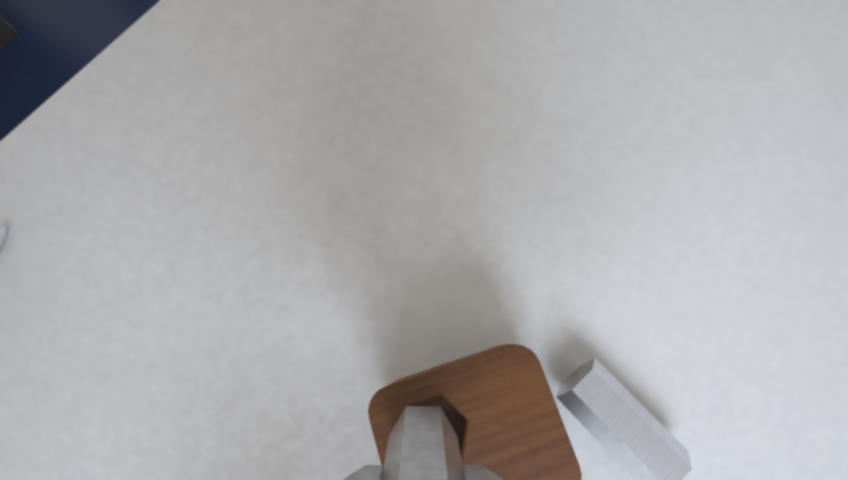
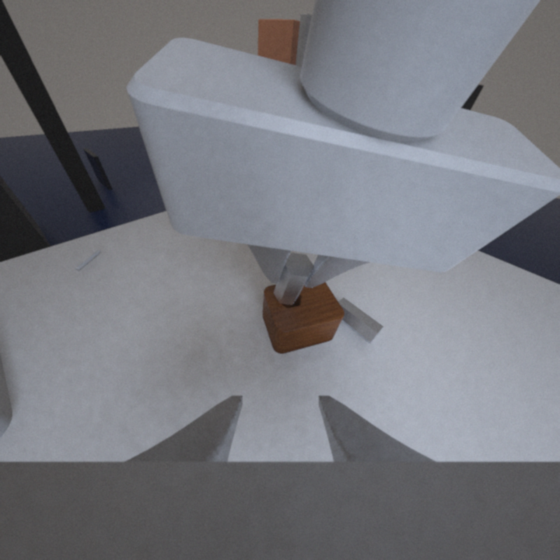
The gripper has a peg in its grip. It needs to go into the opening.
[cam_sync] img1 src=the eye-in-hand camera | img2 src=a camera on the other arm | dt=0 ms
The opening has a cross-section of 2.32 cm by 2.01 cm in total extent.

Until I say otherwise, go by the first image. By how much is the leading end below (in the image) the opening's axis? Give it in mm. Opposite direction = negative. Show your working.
Leading end at [423, 435], opening at [435, 431]
Gap along the axis ≈ 5.1 mm
Pushed straight in, it lands at [424, 432]
Its miss has a component of 1.4 px down in the image
Scale that way ≈ 3.16 px/mm
Offset = 1.4 / 3.16 = 0.4 mm
=> 0.4
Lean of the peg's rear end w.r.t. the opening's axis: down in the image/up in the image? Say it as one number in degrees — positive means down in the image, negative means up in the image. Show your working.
Leading end at [423, 435]
20 mm back along its center line: [423, 468]
If it were straight, that would be at [416, 450]
The difference has a component of 18.2 px down in the image
At about 3.87 px/mm, that's 18.2 / 3.87 = 4.7 mm
Its rear end leans asin(4.7 / 20) = 14° that way, so its leading end points up in the image
=> 14
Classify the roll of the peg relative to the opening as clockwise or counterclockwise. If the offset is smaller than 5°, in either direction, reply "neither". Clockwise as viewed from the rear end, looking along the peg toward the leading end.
Clockwise
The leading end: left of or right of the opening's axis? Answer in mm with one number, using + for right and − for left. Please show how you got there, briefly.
Leading end at [423, 435], opening at [435, 431]
Gap along the axis ≈ 5.1 mm
Pushed straight in, it lands at [424, 432]
Its miss has a component of 10.7 px left
Scale that way ≈ 2.92 px/mm
Offset = 10.7 / 2.92 = 3.7 mm
=> -3.7
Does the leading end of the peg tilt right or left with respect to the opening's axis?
Left
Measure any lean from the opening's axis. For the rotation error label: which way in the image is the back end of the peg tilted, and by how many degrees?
Right, 5°
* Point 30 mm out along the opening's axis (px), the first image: [427, 453]
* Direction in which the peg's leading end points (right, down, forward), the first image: [0.00, 0.00, 1.00]
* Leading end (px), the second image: [286, 294]
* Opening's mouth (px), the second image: [289, 297]
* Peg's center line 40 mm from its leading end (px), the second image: [297, 269]
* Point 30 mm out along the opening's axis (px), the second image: [294, 273]
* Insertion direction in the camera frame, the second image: [-0.09, 0.71, 0.70]
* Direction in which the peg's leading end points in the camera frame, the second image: [-0.18, 0.52, 0.84]
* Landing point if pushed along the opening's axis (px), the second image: [285, 297]
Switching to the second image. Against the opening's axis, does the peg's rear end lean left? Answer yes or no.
No
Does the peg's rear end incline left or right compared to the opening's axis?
Right
